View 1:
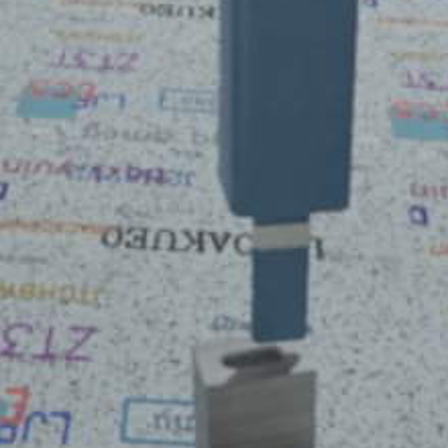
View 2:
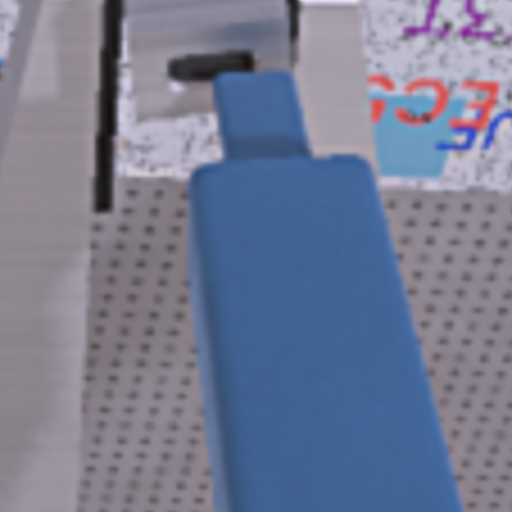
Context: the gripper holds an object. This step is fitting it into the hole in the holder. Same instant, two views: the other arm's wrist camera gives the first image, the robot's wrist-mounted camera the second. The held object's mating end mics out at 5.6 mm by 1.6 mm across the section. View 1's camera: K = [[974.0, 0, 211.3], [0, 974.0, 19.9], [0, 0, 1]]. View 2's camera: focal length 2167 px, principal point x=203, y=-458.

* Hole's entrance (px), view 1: x=252, y=356
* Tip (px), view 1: x=278, y=337
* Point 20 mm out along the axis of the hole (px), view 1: x=250, y=171
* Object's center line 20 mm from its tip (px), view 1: x=283, y=148
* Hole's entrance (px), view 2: x=211, y=70
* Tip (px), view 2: x=253, y=82
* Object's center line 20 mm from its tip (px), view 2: x=289, y=274
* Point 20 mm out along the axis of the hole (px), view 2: x=231, y=264
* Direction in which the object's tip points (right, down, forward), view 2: [-0.08, -0.31, 0.95]
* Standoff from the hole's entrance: 1.8 mm
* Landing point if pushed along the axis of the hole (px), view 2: x=251, y=67
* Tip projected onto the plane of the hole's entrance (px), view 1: x=278, y=352

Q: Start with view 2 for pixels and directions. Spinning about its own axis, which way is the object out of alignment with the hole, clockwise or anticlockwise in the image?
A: It's out clockwise.

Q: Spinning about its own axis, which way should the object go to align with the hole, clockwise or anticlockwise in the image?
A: It should go anticlockwise.

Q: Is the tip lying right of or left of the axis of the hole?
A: Right

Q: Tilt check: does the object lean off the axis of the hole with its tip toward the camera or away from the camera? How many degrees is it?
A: 1° away

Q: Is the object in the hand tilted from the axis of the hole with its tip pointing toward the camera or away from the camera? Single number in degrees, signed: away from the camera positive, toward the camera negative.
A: 1

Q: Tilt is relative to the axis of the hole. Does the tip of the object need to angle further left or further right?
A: Further right

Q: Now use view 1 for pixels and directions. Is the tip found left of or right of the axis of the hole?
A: Right

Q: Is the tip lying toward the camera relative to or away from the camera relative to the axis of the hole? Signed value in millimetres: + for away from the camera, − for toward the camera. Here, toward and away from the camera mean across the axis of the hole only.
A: 0.6

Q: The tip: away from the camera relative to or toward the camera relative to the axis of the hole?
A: Away

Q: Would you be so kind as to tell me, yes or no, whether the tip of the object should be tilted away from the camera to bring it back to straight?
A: Yes

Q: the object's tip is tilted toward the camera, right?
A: yes
